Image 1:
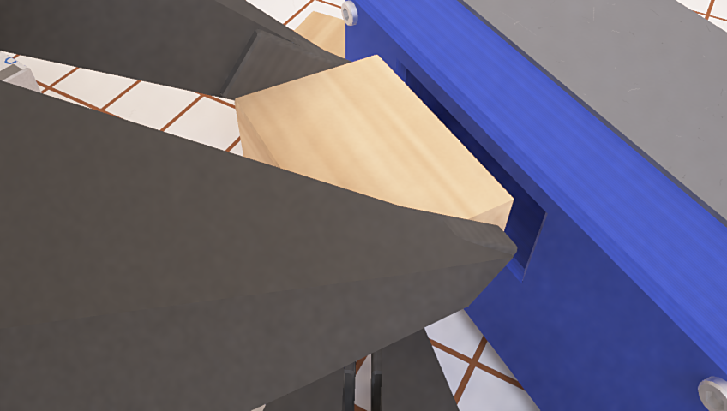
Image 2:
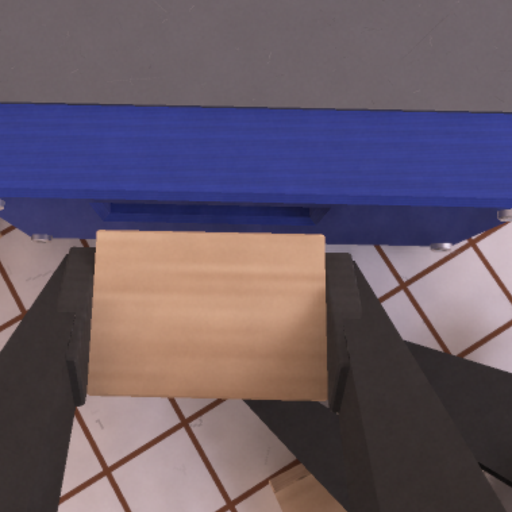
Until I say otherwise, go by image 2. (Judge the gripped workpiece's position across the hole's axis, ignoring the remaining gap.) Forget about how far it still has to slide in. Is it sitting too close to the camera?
Yes
